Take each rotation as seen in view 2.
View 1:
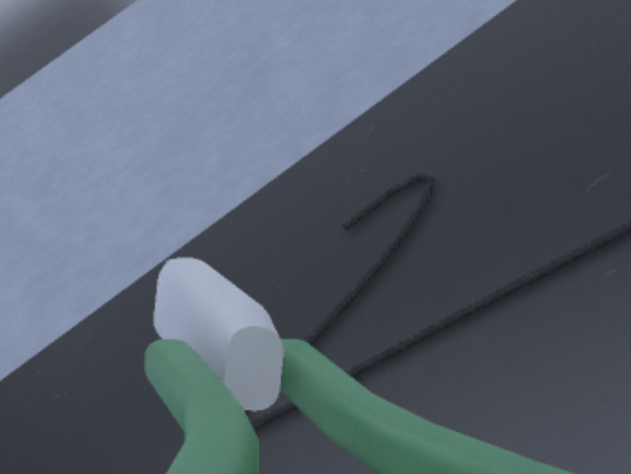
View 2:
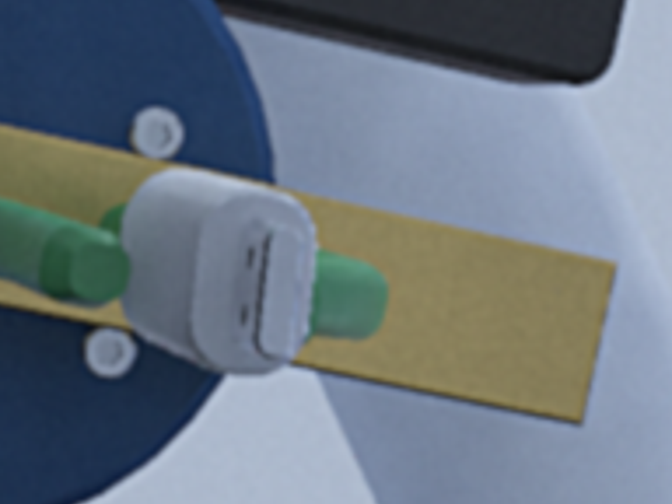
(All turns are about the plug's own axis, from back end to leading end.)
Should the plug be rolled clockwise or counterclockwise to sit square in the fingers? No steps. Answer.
Clockwise
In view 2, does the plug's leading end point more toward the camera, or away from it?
Toward
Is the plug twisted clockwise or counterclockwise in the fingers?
Counterclockwise
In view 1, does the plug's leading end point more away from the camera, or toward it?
Away
